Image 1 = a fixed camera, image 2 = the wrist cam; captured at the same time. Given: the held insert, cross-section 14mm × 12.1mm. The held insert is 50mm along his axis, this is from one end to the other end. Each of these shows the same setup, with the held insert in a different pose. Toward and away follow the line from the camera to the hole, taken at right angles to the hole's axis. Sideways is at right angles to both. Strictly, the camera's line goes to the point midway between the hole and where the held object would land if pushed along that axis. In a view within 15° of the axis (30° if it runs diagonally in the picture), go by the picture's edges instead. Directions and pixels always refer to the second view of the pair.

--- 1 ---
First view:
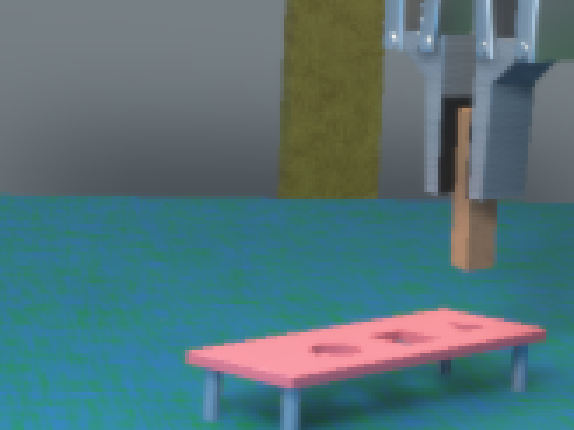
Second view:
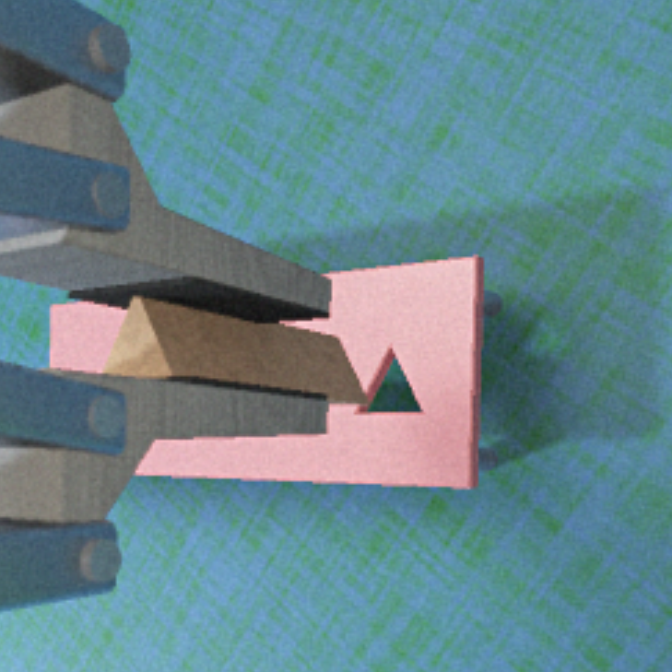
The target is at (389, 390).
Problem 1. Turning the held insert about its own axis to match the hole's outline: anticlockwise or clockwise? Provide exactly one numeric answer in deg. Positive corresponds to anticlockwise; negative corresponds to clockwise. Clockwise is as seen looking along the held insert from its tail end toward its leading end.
0.0
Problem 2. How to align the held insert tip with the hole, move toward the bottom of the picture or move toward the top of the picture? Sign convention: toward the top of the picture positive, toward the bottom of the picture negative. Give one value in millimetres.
0
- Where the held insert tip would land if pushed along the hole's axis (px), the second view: (389, 390)

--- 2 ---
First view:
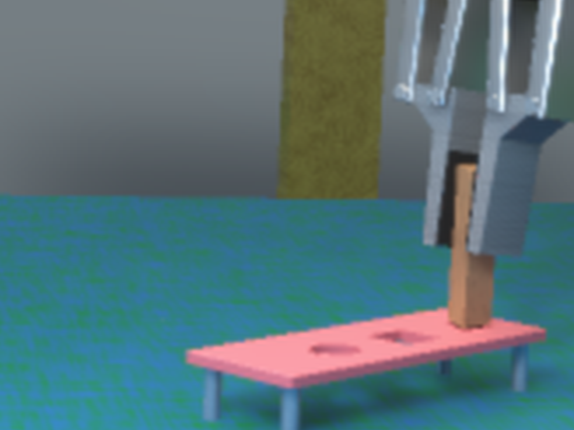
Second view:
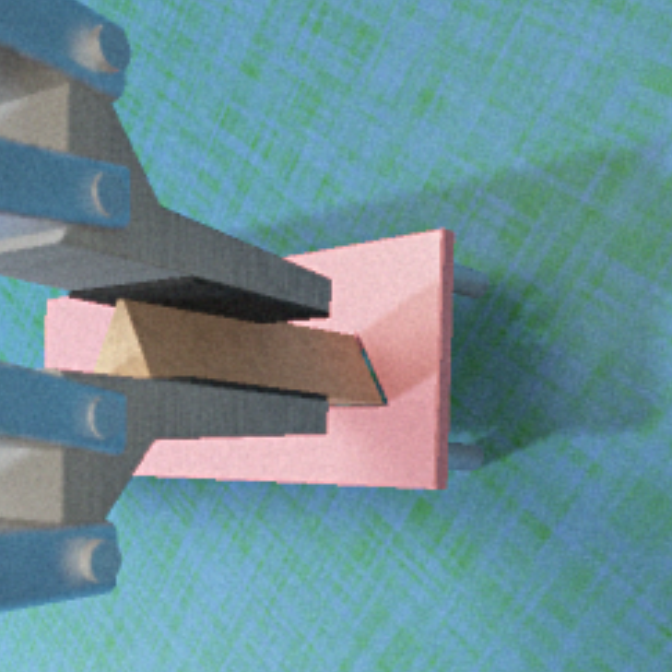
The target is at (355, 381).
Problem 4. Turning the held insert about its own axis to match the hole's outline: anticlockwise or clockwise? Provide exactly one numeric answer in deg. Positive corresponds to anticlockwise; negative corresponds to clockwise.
0.0
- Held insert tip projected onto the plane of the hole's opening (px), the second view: (354, 381)

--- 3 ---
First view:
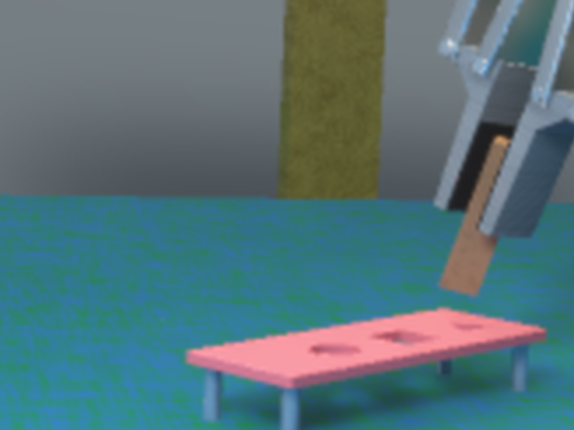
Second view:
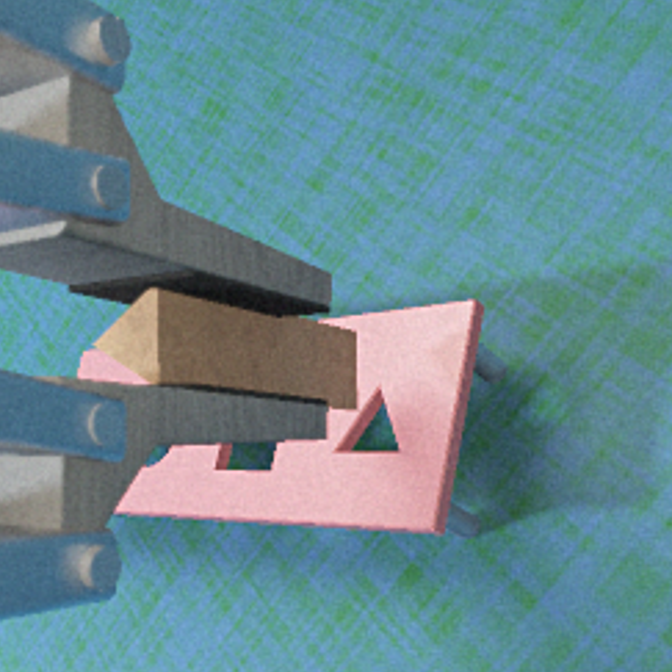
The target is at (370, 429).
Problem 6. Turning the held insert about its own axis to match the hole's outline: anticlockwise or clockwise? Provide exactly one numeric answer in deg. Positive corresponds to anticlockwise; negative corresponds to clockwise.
27.1
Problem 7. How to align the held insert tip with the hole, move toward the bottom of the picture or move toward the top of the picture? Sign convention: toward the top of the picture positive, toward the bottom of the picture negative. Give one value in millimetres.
-5
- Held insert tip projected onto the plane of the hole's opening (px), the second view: (375, 397)

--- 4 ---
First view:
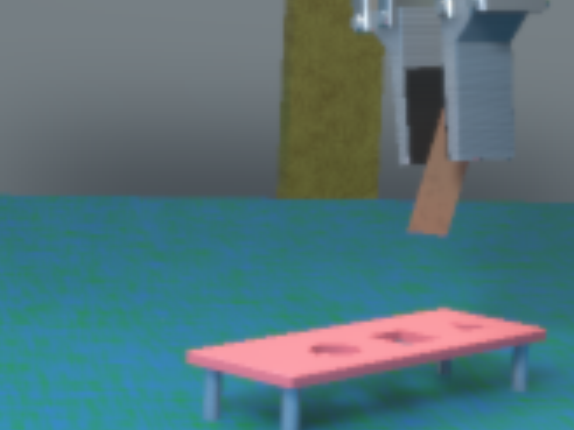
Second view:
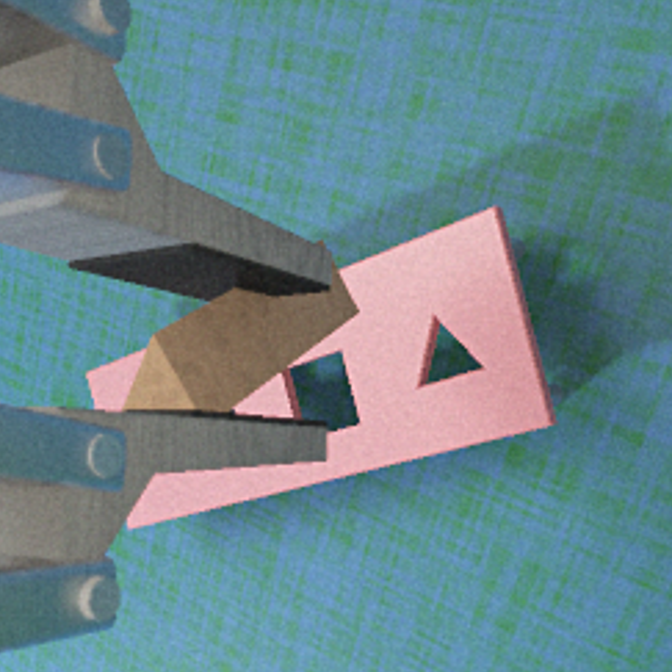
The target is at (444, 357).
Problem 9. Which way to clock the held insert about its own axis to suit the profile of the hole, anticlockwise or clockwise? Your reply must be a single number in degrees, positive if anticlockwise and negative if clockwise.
25.2
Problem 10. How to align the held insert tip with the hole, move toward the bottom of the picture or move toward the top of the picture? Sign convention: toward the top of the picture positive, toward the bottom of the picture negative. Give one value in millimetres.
-14
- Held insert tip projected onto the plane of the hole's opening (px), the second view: (401, 286)
